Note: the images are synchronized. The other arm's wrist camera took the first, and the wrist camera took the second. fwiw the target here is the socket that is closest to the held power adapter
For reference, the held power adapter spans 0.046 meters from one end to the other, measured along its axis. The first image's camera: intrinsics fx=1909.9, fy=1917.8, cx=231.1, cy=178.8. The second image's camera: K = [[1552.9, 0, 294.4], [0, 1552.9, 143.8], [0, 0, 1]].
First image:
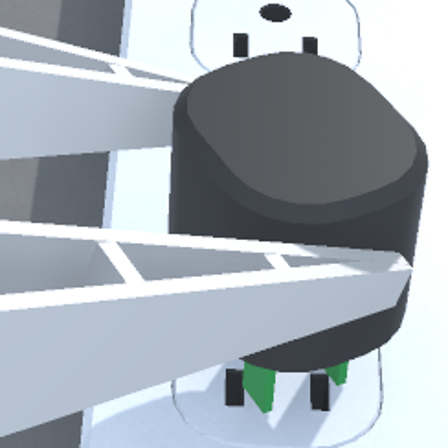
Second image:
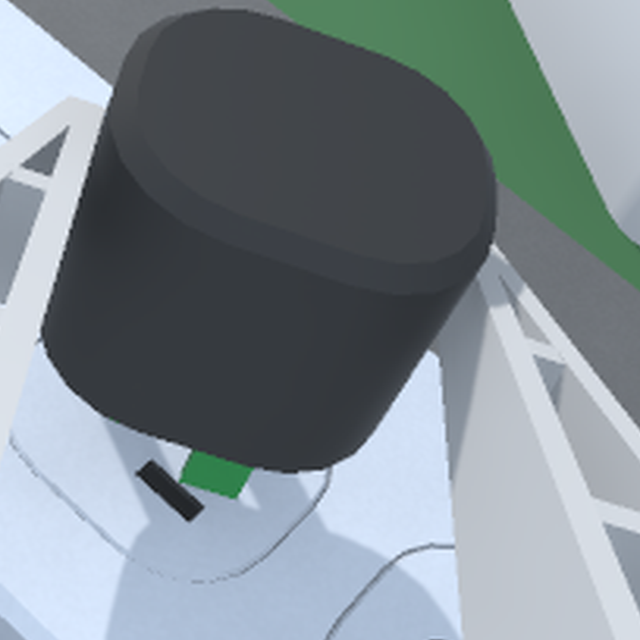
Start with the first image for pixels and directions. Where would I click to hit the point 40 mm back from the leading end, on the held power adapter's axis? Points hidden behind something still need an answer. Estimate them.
(297, 157)
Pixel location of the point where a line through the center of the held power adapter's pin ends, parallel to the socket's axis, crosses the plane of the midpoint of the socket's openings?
(276, 364)
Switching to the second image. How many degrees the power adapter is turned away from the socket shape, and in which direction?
30° counterclockwise
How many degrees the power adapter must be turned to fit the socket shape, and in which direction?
30° clockwise
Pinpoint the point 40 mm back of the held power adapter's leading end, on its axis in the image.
(296, 172)
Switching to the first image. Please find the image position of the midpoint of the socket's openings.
(277, 364)
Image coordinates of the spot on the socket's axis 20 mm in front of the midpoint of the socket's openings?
(286, 266)
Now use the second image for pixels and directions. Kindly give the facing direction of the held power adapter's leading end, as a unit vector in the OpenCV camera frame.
[-0.33, 0.68, 0.65]
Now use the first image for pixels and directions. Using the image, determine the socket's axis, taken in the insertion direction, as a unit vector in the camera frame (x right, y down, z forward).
[-0.06, 0.77, 0.64]
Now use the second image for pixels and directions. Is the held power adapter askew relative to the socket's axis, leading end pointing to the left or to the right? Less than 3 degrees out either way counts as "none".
none
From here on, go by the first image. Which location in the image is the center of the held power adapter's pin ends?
(276, 363)
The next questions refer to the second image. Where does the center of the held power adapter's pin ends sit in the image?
(171, 424)
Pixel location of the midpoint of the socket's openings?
(172, 425)
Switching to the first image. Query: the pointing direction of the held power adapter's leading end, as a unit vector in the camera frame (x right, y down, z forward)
[-0.06, 0.77, 0.64]
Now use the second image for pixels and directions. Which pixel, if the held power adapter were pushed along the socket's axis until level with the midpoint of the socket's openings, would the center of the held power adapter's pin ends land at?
(171, 424)
